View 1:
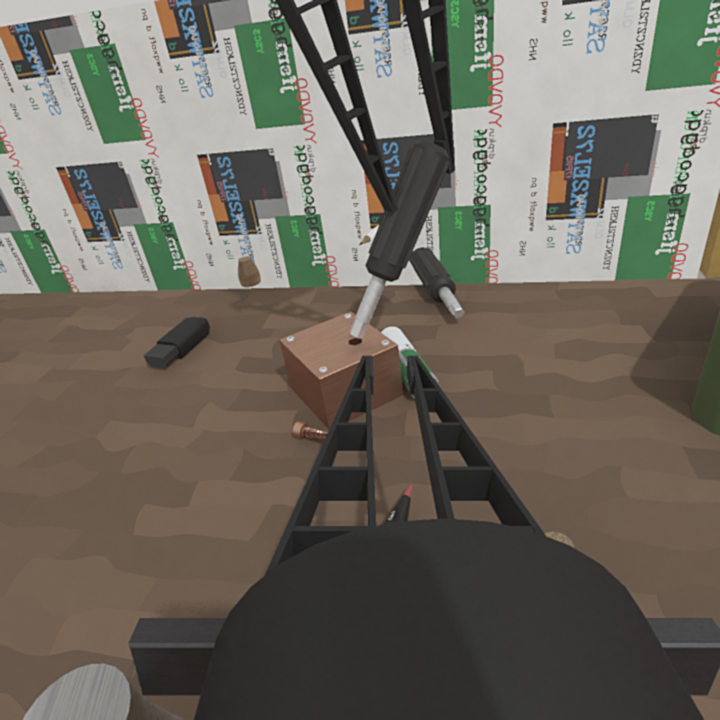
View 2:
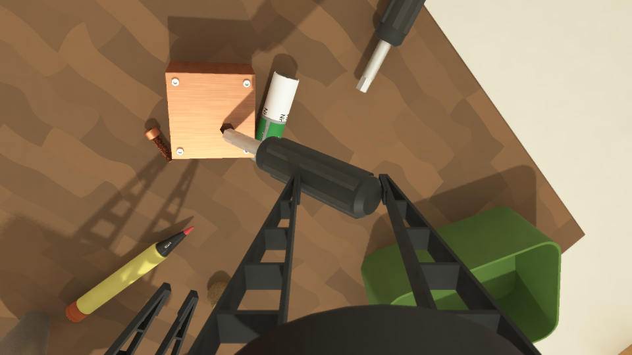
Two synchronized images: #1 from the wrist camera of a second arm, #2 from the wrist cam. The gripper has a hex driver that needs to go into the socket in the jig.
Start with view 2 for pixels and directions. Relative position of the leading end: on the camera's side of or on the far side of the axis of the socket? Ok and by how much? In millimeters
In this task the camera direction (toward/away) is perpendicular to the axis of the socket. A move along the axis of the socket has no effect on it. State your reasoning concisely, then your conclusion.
View 2: leading end at [227, 134], socket at [227, 129]
View 1: leading end at [355, 336], socket at [355, 341]
Let g be the gap along the axis, d the offset away from view 2's camera, and s the offset to the right in view 2
s ≈ -0.1 mm
In view 2 it looks 3.3 mm out along the axis: 0.32 g + 0.95 d = 3.3
In view 1 it looks 3.3 mm out along the axis: 0.86 g - 0.44 d + 0.27 s = 3.3
Solving: g = 4.8 mm, d = 1.9 mm
Answer: Far side, 1.9 mm

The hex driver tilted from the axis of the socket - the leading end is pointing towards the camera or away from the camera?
Towards

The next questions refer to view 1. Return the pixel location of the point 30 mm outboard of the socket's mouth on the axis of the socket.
[348, 297]

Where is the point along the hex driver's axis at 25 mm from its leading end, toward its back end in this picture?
[371, 297]

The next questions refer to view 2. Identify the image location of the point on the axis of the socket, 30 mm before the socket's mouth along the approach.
[229, 145]

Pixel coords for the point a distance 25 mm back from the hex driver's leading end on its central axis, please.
[252, 146]

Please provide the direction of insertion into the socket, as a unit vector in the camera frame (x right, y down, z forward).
[-0.23, -0.42, 0.88]

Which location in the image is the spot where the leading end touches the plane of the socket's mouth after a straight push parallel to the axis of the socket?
[227, 132]

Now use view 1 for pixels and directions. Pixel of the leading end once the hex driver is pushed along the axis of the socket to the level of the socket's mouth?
[356, 342]

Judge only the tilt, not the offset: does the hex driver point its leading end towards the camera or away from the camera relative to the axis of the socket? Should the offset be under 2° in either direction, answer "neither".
Towards

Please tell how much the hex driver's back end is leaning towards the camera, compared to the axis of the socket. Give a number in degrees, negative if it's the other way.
-17
